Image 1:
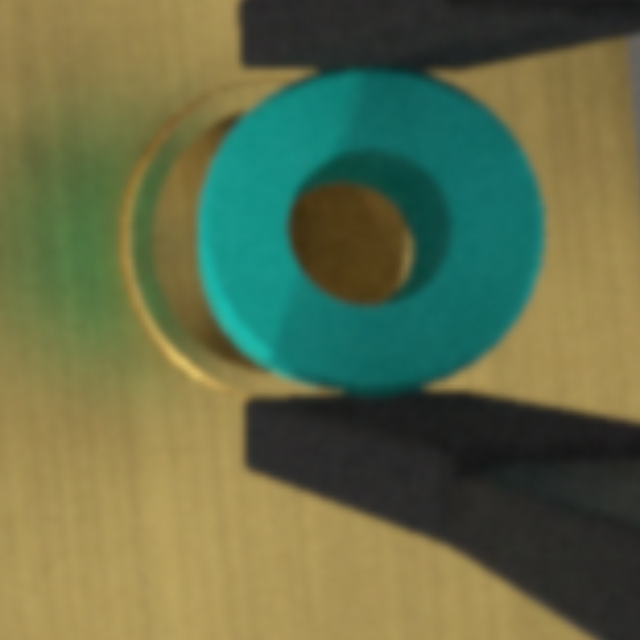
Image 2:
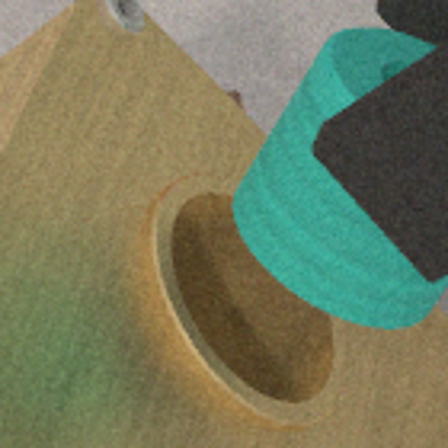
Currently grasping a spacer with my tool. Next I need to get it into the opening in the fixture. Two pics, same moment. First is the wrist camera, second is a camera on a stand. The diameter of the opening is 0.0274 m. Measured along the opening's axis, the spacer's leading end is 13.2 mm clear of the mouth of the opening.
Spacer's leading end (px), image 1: [341, 249]
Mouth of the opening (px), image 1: [281, 239]
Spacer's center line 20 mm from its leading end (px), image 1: [365, 229]
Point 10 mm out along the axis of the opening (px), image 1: [327, 239]
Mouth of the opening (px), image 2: [254, 295]
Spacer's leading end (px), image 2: [334, 247]
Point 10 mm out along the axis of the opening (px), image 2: [317, 257]
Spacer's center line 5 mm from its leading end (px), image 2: [355, 215]
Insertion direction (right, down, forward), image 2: [-0.71, 0.49, 0.51]
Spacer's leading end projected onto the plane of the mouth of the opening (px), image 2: [251, 298]
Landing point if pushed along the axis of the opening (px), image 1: [279, 248]
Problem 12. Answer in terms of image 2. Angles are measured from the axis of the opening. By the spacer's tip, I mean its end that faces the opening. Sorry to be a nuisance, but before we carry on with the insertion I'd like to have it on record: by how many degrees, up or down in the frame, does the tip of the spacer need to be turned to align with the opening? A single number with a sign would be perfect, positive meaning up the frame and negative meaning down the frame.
+22°
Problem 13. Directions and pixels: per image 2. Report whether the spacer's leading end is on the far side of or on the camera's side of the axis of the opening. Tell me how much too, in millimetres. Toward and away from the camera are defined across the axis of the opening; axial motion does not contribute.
Camera's side, 1 mm
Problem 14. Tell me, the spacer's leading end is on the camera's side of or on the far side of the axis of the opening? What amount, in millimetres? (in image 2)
Camera's side, 1 mm
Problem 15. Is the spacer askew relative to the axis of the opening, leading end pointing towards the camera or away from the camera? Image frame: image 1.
Away
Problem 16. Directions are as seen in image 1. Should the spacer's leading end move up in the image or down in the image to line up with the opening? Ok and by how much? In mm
Up, 1 mm
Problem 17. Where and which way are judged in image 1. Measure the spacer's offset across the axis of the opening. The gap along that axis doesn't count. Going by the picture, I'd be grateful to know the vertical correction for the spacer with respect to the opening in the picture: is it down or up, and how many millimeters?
Up, 1 mm
